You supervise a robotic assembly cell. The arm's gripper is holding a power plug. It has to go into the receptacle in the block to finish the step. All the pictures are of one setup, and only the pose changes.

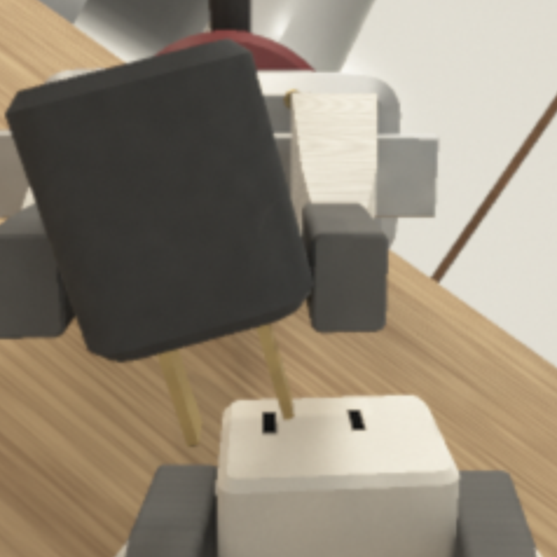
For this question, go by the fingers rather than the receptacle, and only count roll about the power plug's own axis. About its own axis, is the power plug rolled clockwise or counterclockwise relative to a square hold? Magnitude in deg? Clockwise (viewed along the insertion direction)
0°
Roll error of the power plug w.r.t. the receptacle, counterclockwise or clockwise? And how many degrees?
0°
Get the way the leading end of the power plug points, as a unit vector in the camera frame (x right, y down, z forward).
[0.24, 0.94, 0.24]
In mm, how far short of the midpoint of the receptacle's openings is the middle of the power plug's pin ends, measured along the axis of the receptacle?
4 mm

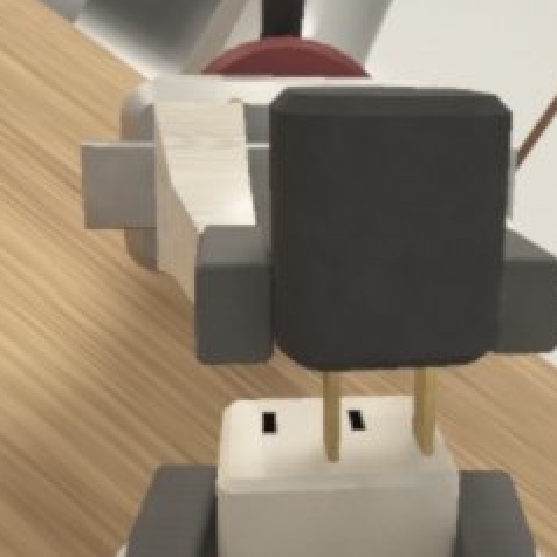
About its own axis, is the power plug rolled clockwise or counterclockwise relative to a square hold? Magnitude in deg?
0°
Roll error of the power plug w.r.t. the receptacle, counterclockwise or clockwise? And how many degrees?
counterclockwise, 3°
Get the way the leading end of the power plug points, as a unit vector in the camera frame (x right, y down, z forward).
[-0.02, 0.97, 0.23]
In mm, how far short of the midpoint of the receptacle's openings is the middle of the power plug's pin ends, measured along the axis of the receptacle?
0 mm

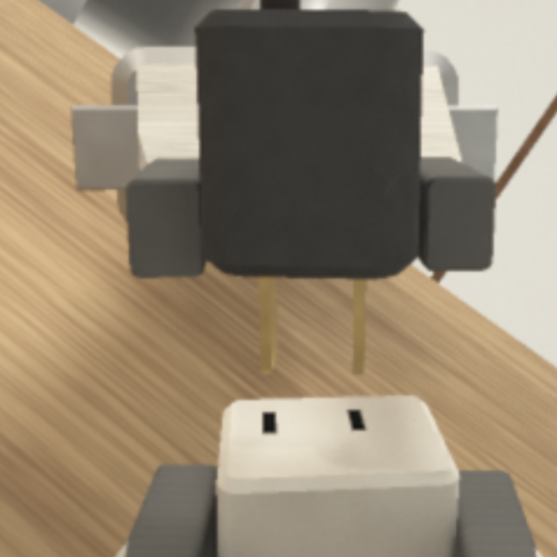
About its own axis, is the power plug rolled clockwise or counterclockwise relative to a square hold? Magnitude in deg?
clockwise, 9°
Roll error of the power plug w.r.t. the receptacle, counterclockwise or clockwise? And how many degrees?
clockwise, 9°
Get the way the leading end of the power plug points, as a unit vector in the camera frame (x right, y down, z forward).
[-0.01, 0.98, 0.22]
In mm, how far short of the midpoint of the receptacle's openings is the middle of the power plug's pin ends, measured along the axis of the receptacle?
9 mm

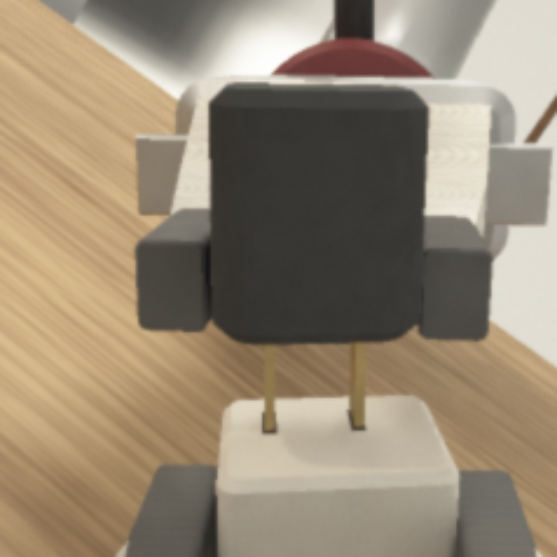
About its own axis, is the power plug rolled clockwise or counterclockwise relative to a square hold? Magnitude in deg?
counterclockwise, 8°
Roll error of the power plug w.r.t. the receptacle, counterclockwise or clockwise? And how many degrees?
0°
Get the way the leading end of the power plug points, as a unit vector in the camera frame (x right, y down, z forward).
[-0.02, 0.97, 0.23]
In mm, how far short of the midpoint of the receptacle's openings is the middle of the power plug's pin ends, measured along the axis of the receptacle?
0 mm

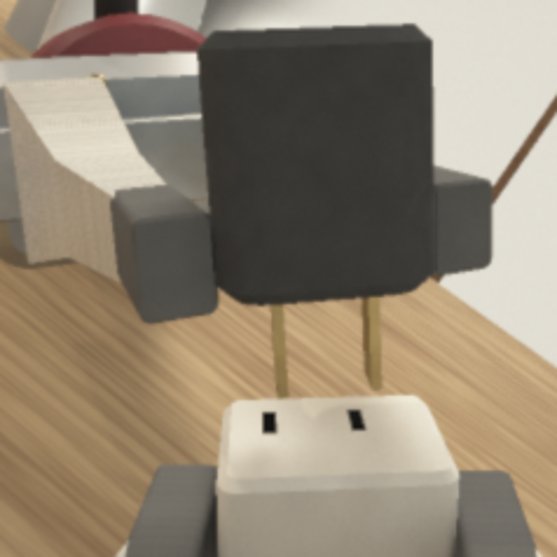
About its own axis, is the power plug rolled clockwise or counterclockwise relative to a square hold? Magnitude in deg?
clockwise, 15°
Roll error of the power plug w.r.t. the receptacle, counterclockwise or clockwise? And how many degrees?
counterclockwise, 2°
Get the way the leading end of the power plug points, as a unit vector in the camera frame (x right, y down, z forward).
[0.04, 0.97, 0.24]
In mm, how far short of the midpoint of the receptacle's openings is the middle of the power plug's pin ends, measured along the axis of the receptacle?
8 mm

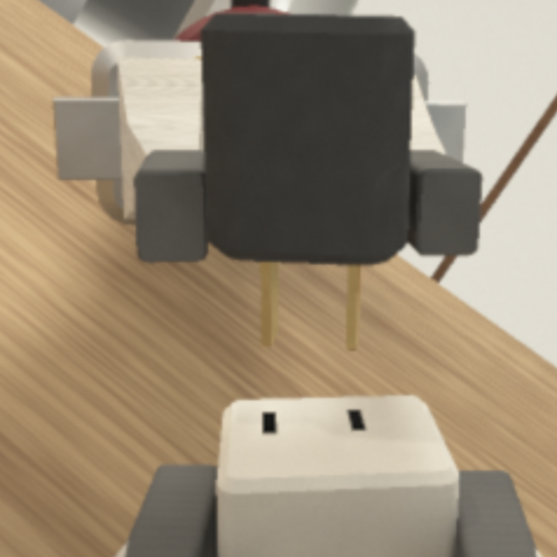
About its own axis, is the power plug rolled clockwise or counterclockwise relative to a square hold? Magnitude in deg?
clockwise, 14°
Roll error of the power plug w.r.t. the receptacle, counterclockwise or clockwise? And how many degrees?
clockwise, 11°
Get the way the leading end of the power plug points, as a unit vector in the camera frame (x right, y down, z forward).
[-0.02, 0.96, 0.28]
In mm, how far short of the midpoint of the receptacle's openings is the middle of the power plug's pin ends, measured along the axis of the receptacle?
10 mm

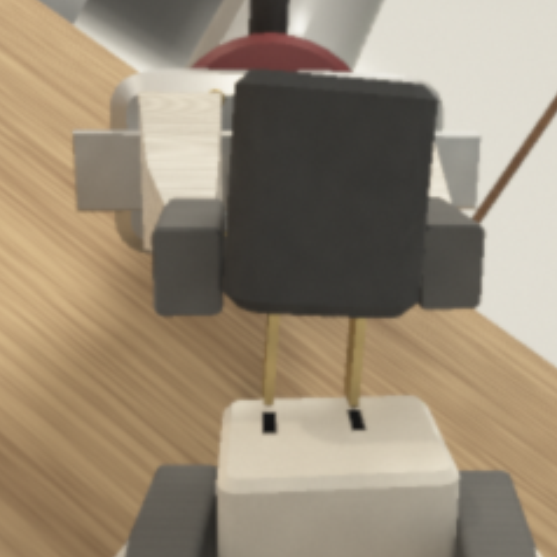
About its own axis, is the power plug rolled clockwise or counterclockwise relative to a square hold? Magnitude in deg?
0°
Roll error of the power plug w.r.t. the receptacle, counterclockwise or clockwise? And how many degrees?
counterclockwise, 2°
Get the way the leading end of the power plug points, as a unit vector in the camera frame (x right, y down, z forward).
[-0.08, 0.99, 0.15]
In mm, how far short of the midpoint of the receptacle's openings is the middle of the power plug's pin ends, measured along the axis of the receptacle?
1 mm
